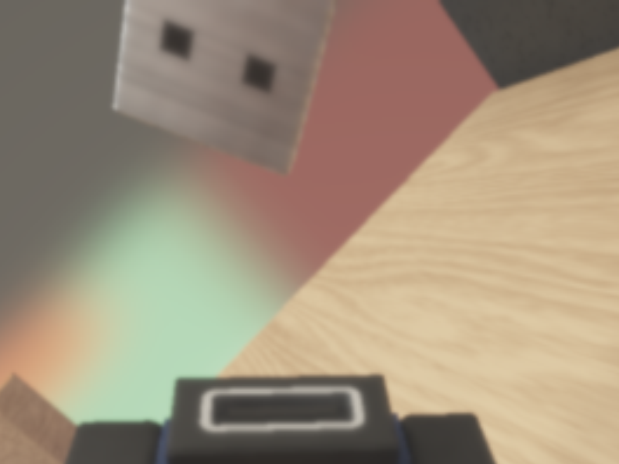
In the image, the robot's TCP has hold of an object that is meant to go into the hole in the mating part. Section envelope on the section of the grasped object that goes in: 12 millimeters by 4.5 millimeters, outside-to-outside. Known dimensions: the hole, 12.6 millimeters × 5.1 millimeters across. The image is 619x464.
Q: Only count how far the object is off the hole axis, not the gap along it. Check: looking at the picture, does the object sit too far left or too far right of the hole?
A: Too far left

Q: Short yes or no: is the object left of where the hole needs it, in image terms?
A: Yes

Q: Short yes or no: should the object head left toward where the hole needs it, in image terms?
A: No

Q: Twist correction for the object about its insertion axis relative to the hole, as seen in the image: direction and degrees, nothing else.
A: counterclockwise 10°

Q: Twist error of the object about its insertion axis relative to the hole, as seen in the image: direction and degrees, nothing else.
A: clockwise 10°

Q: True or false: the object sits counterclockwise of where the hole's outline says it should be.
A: False.

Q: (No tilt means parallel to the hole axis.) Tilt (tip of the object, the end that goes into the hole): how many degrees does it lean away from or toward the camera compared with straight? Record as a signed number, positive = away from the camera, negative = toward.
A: 5°

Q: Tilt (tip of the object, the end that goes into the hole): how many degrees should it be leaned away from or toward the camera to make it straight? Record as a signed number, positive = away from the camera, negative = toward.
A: -5°

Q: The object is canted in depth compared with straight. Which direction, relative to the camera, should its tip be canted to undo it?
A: Toward the camera

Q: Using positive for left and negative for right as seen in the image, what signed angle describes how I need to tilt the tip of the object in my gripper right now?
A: -16°

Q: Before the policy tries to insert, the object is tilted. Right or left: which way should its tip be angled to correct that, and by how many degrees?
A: Right, 16 degrees

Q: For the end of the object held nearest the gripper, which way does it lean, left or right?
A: right
